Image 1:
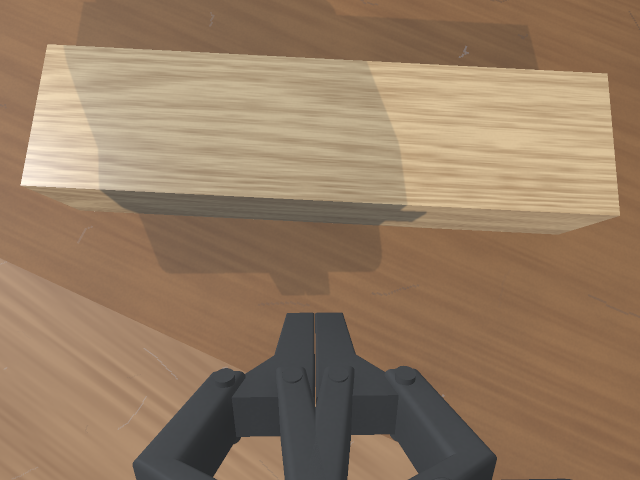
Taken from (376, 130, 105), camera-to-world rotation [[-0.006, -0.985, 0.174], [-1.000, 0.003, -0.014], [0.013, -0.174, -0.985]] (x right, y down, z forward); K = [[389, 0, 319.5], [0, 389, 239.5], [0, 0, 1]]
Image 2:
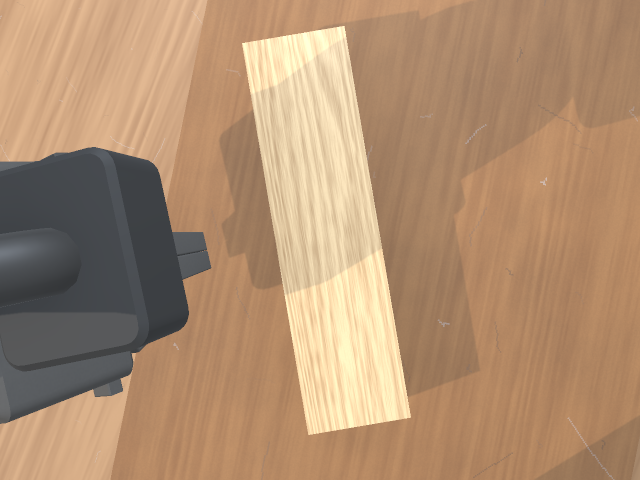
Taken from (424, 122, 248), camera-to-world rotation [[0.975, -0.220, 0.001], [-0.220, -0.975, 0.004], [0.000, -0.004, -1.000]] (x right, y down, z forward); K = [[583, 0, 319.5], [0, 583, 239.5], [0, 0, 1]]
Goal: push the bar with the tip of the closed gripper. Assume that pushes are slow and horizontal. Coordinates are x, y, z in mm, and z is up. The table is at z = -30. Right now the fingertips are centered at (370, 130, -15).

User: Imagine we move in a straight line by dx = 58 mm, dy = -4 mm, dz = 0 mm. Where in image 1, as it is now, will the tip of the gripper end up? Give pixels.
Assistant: (325, 148)

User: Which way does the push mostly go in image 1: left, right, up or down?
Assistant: up

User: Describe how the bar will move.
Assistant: It slides along with almost no turn.

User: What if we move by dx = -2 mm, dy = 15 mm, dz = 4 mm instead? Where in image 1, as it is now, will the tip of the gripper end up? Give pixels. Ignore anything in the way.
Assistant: (264, 337)
